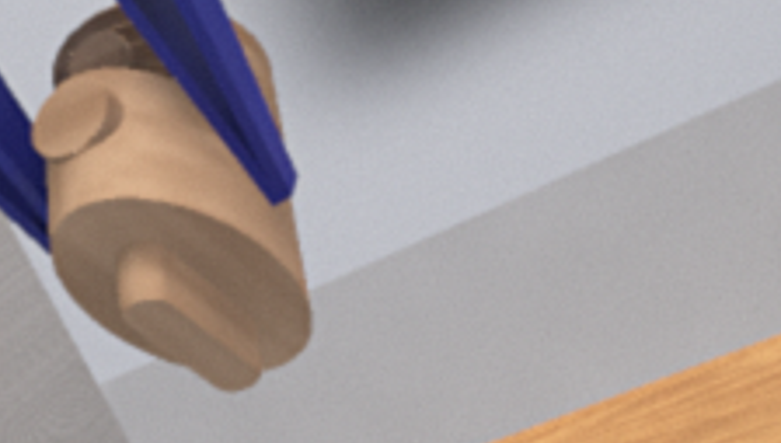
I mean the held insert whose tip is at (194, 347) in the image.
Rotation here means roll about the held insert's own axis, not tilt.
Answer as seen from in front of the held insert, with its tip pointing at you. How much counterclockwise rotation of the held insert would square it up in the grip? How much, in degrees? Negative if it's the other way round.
3
